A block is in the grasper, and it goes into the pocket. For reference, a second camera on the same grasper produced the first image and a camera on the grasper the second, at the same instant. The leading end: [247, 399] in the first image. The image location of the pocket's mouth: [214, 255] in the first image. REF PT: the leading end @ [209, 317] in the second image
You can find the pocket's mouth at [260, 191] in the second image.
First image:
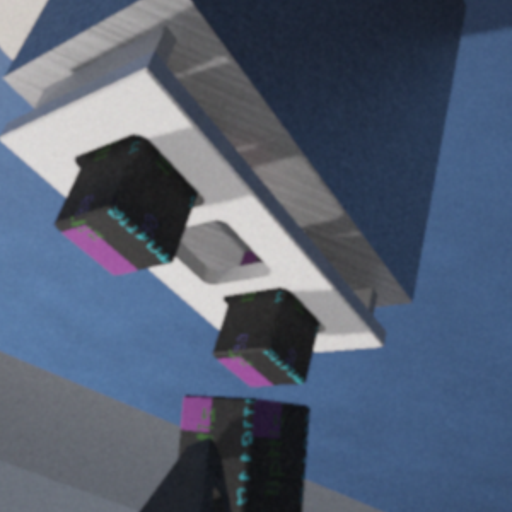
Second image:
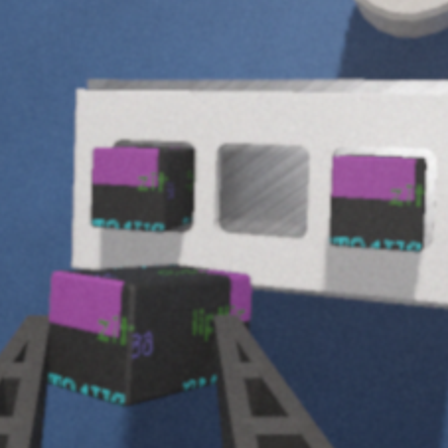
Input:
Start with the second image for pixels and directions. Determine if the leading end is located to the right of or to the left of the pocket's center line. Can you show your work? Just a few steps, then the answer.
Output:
Leading end at [209, 317], pocket at [260, 191]
Gap along the axis ≈ 35.1 mm
Pushed straight in, it lands at [252, 282]
Its miss has a component of 8.1 px to the left
Scale that way ≈ 4.65 px/mm
Offset = 8.1 / 4.65 = 1.7 mm
Final answer: Left

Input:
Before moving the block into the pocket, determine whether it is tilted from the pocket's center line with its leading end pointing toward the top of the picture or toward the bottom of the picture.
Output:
Down

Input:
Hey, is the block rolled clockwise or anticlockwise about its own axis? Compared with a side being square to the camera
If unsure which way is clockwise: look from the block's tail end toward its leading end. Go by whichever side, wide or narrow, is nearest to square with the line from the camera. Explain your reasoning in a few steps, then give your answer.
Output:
Across its leading end, its midline runs from [207, 364] to [211, 271]
Square to the camera, that would run from [217, 364] to [202, 271]
So it's rolled about 15° clockwise
Final answer: Clockwise

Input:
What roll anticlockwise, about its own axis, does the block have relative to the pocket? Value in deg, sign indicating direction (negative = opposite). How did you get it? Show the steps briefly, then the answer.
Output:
Across its leading end, its midline runs from [207, 364] to [211, 271]
Matched to the pocket, that would run from [206, 364] to [212, 271]
So it's rolled about 1° anticlockwise
Final answer: +1

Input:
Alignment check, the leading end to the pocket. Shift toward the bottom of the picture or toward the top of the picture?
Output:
Up

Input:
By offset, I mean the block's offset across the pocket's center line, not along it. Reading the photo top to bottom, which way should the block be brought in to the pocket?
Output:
Toward the top
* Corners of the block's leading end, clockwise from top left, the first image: [185, 394], [253, 397], [308, 405], [242, 401]
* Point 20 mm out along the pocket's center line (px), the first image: [188, 333]
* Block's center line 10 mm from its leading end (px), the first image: [242, 455]
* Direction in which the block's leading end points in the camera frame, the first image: [0.08, -0.99, 0.09]
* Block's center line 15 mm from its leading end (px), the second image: [153, 326]
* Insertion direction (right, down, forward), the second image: [0.35, -0.03, 0.94]
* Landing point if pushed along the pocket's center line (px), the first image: [291, 243]

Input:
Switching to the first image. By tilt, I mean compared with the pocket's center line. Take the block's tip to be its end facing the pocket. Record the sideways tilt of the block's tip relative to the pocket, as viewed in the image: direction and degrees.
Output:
Left, 12°

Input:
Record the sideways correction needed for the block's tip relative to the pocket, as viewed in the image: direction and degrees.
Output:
Right, 12°
